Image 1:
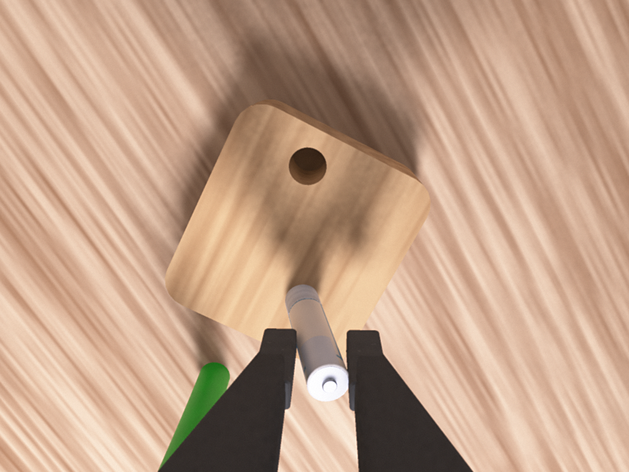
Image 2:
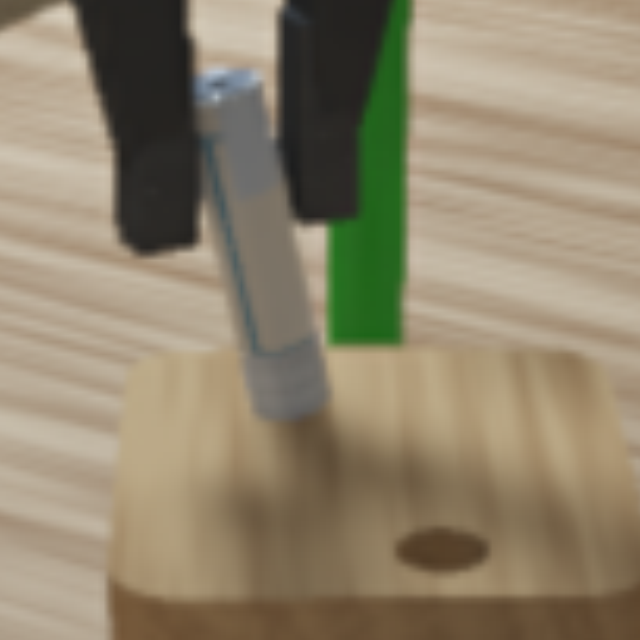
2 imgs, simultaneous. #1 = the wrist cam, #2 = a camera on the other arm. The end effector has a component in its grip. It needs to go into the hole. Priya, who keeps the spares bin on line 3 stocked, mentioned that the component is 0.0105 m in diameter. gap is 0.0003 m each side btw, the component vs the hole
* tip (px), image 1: (301, 299)
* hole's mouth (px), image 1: (307, 166)
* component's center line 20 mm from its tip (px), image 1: (312, 332)
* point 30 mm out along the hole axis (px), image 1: (304, 187)
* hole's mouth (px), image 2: (442, 550)
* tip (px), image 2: (292, 403)
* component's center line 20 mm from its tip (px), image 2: (259, 261)
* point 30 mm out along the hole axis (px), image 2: (445, 310)
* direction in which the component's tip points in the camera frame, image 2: [0.21, 0.90, 0.39]
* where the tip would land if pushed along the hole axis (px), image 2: (292, 411)
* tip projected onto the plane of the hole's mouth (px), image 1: (301, 298)
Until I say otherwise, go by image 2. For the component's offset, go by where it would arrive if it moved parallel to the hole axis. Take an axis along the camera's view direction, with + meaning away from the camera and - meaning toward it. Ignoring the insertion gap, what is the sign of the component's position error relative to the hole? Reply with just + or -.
+
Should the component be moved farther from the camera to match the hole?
No
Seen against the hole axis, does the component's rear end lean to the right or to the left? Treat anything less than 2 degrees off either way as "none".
left
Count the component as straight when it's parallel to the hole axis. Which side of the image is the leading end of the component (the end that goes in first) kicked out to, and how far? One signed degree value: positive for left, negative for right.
-11.4°
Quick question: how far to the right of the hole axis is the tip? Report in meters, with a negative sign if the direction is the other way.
-0.0181
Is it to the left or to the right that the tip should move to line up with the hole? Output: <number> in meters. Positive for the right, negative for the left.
0.0181
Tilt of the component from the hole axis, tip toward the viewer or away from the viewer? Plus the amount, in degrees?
1.2 degrees away
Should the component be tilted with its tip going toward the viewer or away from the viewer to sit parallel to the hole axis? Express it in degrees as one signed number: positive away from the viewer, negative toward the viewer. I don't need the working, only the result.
-1.2
